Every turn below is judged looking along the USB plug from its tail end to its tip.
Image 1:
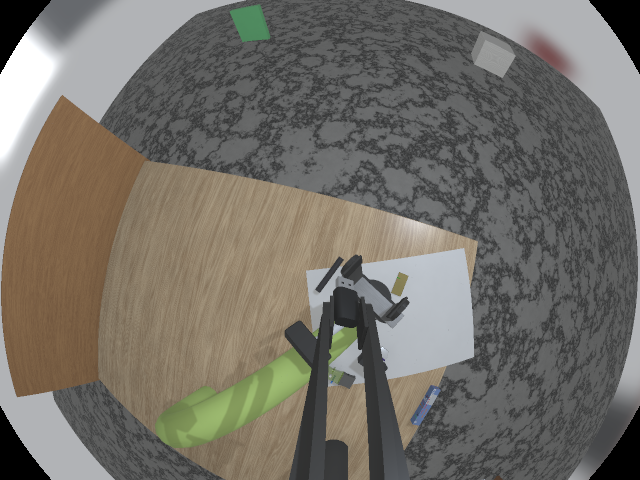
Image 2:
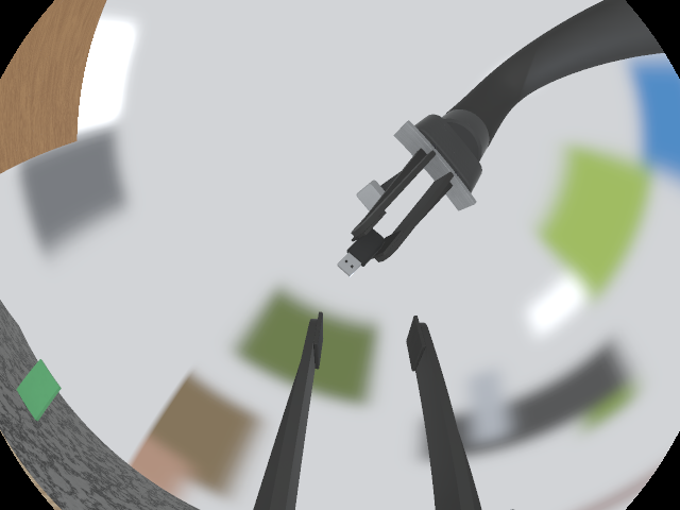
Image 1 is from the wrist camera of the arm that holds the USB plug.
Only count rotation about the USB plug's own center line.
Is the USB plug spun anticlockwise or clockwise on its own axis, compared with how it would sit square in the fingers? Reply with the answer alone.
clockwise
